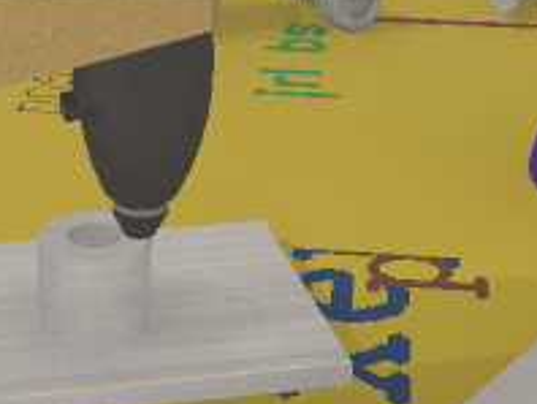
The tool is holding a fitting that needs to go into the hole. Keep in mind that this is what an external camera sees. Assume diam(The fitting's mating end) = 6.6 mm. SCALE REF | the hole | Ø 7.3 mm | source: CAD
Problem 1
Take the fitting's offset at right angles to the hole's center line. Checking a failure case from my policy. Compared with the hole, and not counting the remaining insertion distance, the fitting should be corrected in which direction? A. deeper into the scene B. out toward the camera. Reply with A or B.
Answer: A

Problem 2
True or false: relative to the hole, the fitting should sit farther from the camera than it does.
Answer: True

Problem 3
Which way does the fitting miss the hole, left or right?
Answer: right

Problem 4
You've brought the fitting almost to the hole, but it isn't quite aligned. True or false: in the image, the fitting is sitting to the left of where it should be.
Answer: False

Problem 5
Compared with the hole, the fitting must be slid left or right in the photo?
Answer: Left

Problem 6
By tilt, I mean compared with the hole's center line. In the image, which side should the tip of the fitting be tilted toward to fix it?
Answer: Right
